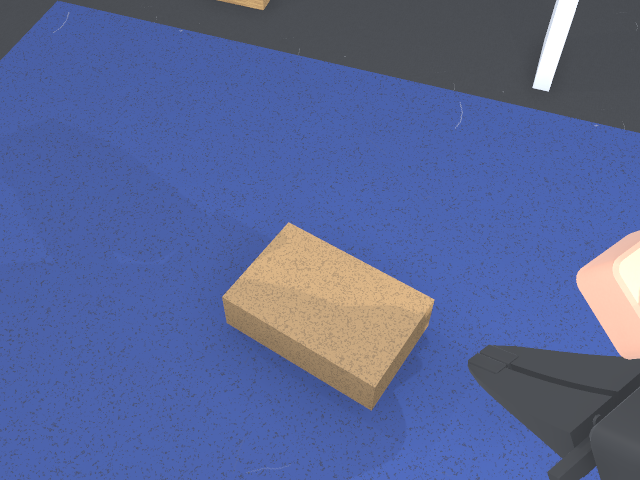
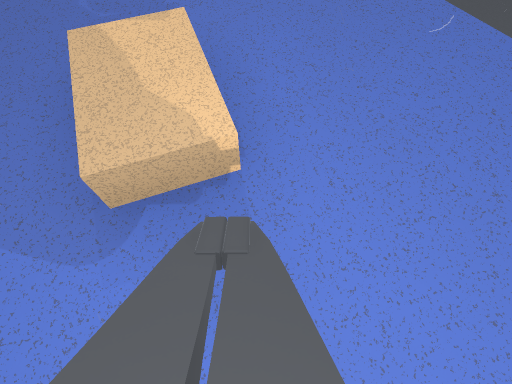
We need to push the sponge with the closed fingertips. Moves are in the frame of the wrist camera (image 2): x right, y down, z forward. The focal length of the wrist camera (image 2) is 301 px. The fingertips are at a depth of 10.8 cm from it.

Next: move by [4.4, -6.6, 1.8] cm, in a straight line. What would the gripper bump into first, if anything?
Nothing
